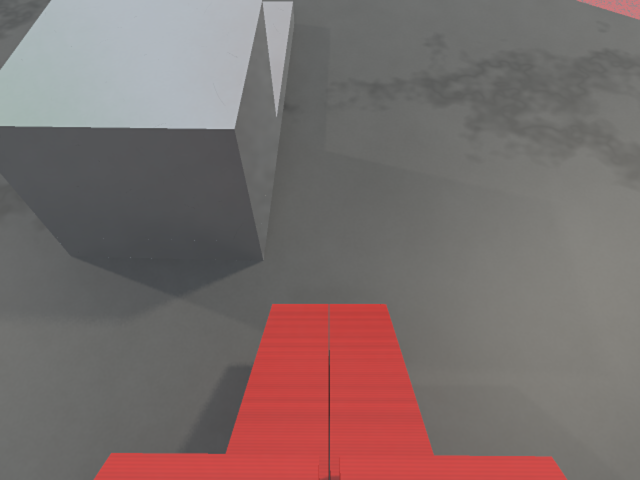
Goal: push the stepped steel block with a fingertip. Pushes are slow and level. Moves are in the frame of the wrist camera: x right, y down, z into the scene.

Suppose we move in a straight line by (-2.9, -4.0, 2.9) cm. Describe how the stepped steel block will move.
It slides along with almost no turn.
